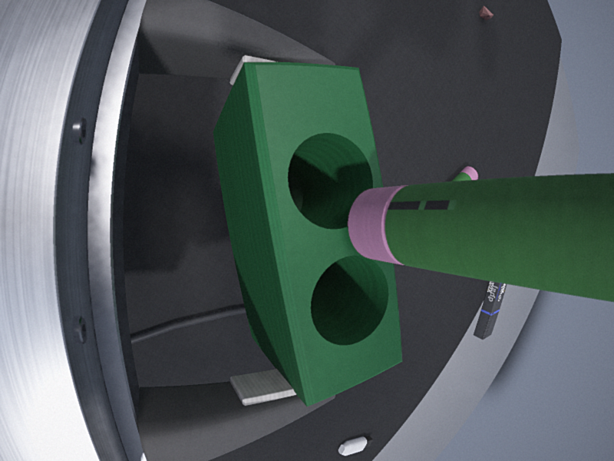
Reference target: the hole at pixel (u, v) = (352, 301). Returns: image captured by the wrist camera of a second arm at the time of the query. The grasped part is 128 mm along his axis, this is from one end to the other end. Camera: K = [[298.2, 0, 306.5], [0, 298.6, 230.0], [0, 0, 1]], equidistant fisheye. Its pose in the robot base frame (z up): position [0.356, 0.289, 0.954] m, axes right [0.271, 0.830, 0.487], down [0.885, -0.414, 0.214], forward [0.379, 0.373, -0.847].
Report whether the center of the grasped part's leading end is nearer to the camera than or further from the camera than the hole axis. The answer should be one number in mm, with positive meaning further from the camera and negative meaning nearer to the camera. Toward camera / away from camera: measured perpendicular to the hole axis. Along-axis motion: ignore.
0.8
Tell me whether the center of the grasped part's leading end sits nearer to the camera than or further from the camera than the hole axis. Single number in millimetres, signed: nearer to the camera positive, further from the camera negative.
-0.8
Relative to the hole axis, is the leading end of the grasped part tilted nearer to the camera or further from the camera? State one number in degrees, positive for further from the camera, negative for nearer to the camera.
-4
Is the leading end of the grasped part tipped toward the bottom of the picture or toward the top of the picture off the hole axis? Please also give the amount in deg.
Up, 1°
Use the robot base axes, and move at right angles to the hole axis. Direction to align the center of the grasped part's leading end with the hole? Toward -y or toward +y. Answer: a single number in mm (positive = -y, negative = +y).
11.8
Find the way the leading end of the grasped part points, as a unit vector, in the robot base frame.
[0.16, -0.04, -0.99]
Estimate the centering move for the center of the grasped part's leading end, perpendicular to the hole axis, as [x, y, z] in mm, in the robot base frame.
[14.5, -11.8, 3.3]
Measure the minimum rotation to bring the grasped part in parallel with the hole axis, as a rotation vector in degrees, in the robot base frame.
[2, -3, 0]
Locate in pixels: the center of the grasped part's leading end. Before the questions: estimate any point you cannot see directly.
[373, 223]
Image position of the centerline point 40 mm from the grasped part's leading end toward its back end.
[544, 232]
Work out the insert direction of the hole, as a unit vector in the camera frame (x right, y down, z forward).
[-0.41, -0.01, 0.91]
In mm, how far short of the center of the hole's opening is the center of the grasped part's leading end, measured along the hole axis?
1.5 mm
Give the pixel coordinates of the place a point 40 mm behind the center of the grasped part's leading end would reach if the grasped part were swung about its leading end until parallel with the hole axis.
[540, 222]
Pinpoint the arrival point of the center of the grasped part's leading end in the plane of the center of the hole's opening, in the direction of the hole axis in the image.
[370, 223]
